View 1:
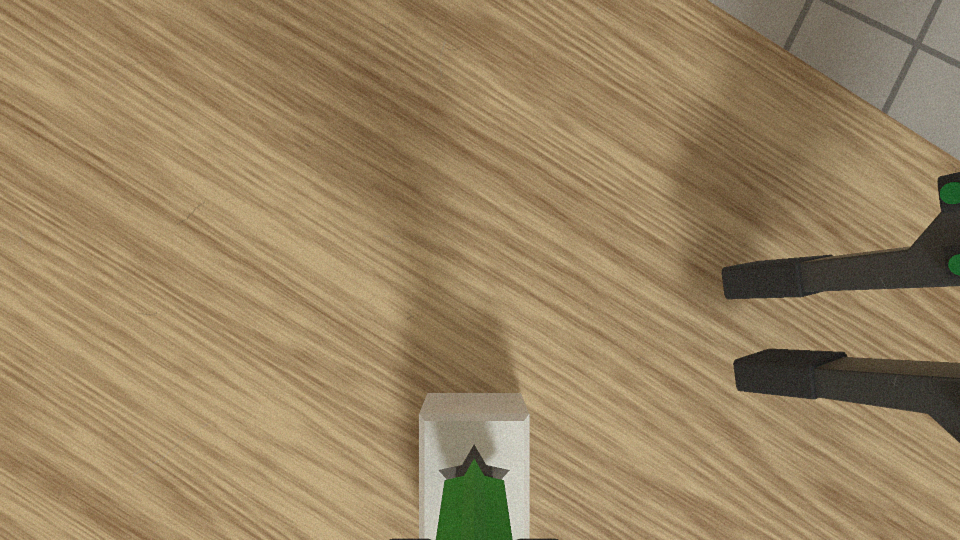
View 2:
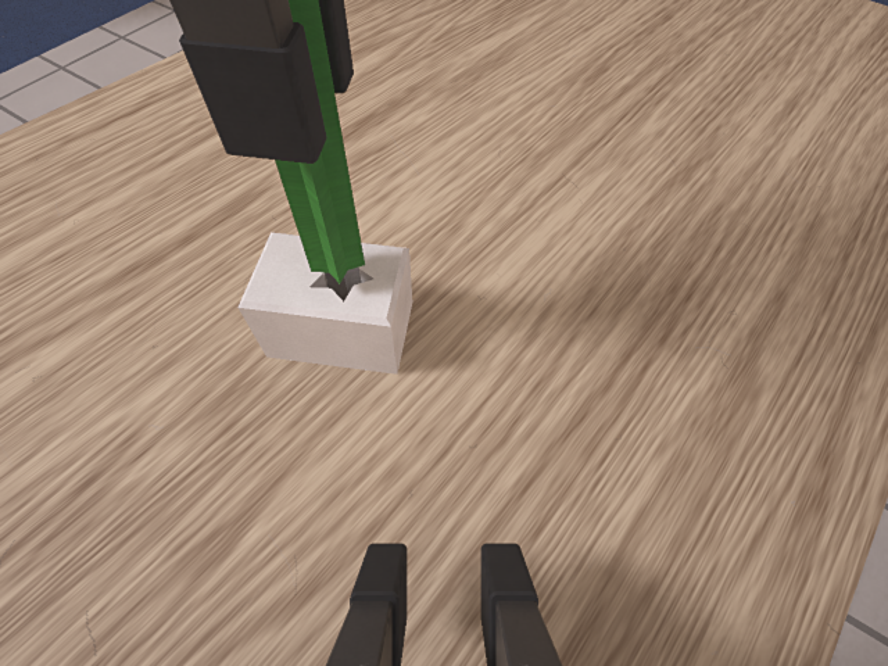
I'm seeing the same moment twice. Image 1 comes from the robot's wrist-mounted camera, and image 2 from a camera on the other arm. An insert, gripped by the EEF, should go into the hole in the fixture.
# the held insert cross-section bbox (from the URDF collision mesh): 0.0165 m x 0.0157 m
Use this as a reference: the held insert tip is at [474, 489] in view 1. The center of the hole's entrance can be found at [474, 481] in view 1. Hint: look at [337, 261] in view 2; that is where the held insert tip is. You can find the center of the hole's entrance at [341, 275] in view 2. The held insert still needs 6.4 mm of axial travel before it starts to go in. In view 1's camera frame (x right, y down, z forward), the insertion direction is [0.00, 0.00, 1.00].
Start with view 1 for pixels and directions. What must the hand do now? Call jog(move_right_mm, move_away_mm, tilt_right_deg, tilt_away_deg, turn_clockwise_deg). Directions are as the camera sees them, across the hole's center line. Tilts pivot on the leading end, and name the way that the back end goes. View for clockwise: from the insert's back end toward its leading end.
jog(0.0, -0.1, 0, 0, 0)
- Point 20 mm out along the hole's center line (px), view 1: [474, 508]
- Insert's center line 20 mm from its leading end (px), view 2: [325, 213]
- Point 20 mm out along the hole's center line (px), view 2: [330, 230]
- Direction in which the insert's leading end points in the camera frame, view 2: [-0.02, 0.53, 0.85]
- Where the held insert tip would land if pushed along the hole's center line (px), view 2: [341, 275]
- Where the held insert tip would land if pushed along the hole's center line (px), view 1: [474, 481]
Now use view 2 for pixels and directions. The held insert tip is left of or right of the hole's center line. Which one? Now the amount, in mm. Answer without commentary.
0.1 mm left
